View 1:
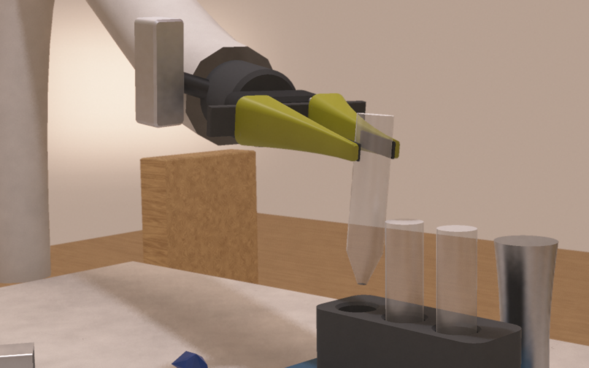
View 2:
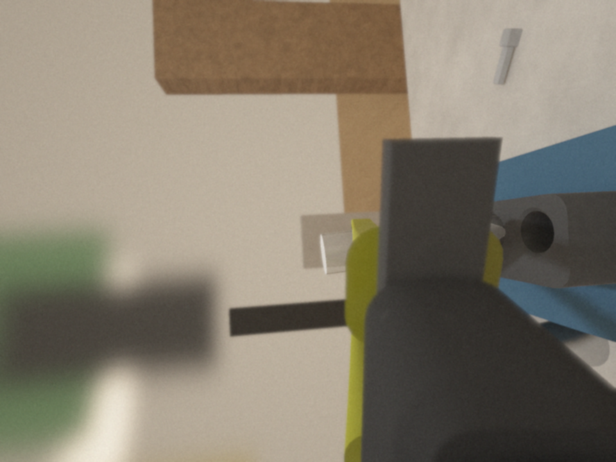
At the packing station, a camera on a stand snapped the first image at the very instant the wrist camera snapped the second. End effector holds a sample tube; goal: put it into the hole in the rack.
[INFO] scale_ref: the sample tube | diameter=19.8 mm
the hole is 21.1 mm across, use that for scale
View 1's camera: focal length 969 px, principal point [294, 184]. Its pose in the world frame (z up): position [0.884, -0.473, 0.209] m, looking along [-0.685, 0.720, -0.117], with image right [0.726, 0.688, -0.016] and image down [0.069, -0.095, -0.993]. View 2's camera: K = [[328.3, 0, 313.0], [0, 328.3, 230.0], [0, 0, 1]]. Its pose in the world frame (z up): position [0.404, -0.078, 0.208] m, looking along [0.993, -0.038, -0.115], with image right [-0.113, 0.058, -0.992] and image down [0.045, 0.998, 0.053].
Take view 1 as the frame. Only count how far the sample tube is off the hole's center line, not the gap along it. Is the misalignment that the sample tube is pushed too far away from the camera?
No

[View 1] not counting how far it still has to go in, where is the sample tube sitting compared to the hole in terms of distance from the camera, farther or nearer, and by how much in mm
nearer, 3.7 mm

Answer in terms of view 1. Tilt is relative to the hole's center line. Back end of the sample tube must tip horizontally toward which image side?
Left

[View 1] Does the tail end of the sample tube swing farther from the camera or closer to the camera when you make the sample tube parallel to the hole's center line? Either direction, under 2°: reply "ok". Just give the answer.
ok

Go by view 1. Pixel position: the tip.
[362, 284]

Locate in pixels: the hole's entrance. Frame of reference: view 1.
[357, 306]

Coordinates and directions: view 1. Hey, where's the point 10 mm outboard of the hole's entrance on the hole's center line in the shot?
[357, 288]

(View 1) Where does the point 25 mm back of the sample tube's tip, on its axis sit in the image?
[365, 238]

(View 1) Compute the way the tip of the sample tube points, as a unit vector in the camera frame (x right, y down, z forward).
[-0.07, 0.99, 0.11]

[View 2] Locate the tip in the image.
[502, 231]

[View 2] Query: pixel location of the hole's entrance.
[533, 232]

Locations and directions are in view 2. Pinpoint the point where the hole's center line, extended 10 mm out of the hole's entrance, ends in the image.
[514, 233]

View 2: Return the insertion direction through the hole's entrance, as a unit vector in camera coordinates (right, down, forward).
[0.99, -0.05, 0.12]

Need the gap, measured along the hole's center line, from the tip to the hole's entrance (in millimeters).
13.5

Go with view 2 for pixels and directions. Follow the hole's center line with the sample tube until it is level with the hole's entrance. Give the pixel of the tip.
[526, 230]

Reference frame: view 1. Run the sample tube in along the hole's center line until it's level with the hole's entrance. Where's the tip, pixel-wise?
[362, 308]

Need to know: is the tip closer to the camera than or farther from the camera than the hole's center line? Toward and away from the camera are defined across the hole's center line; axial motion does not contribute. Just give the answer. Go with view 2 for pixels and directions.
Farther
